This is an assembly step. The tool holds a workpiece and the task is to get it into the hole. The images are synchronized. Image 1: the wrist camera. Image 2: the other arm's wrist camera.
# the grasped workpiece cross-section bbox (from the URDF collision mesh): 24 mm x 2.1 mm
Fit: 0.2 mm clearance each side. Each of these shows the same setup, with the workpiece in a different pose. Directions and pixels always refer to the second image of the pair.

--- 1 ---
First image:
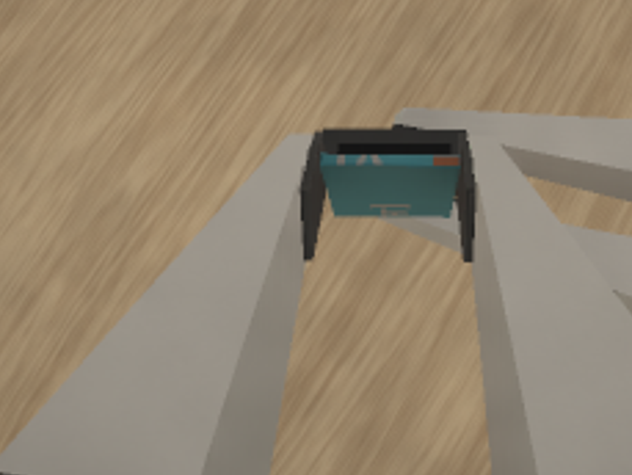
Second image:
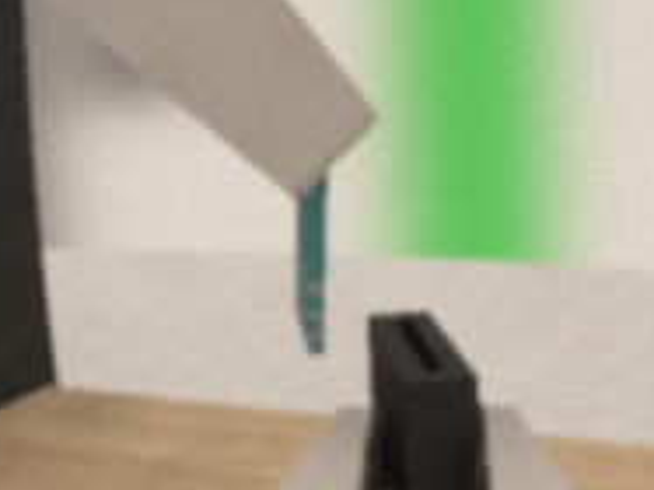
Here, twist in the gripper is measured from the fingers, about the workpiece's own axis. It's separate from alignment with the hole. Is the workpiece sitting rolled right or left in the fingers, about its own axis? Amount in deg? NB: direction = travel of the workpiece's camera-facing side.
0°

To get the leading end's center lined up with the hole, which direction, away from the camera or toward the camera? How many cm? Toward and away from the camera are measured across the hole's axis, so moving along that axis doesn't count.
0.15 cm away

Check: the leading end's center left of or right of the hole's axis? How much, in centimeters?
1.45 cm left

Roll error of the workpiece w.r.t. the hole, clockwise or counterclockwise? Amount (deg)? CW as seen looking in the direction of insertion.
1° clockwise

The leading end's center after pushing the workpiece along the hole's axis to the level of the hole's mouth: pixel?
[309, 350]

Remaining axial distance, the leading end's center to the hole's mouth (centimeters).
0.28 cm

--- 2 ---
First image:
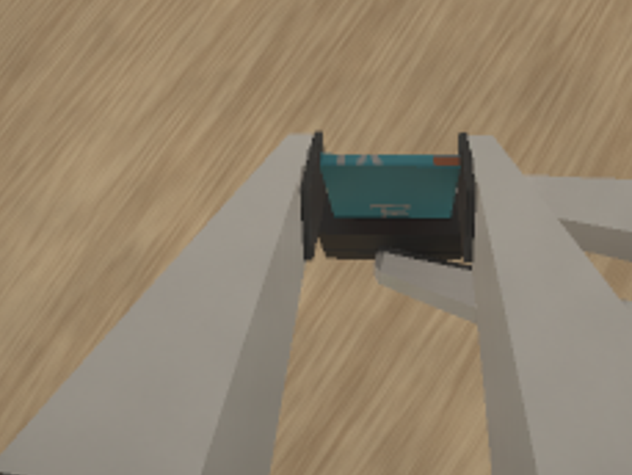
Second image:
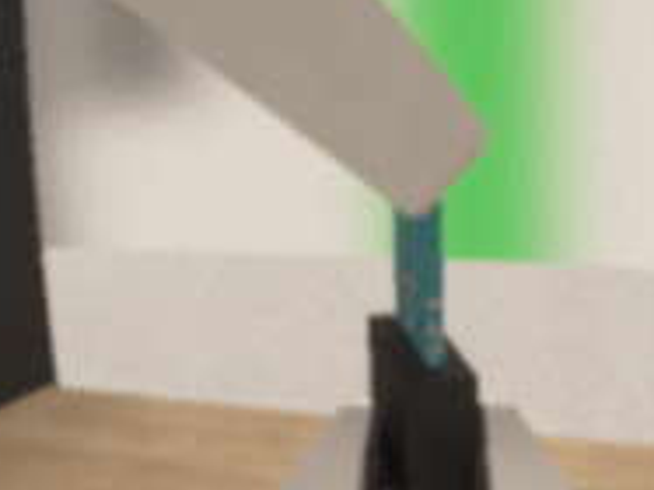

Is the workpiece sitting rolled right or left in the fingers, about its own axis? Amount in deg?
0°

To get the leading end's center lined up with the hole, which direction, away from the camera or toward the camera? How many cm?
0.00 cm

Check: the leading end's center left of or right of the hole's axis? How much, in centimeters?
0.01 cm right

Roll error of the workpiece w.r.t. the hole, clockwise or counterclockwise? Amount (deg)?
0°

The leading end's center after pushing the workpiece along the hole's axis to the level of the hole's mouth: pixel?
[417, 342]

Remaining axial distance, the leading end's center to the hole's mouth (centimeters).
0.03 cm
